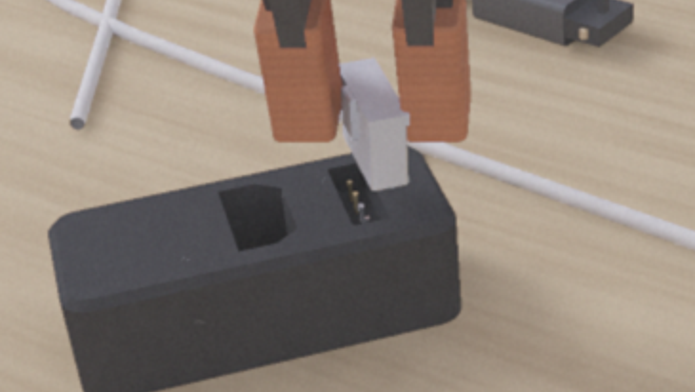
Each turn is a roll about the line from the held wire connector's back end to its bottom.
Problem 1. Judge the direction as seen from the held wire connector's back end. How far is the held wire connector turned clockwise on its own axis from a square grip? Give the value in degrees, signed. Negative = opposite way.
-23
